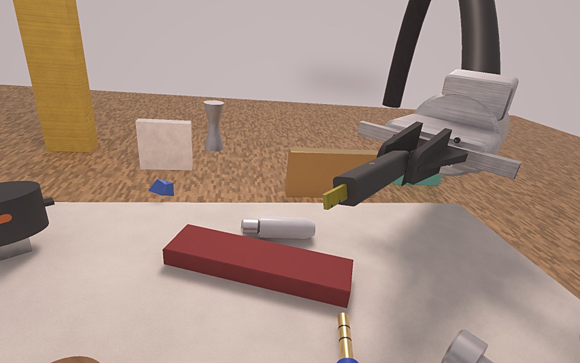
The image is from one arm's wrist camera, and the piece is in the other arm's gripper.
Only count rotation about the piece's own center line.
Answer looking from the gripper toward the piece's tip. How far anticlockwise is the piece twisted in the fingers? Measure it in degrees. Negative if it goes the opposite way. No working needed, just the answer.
-15
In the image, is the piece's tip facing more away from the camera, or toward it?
toward
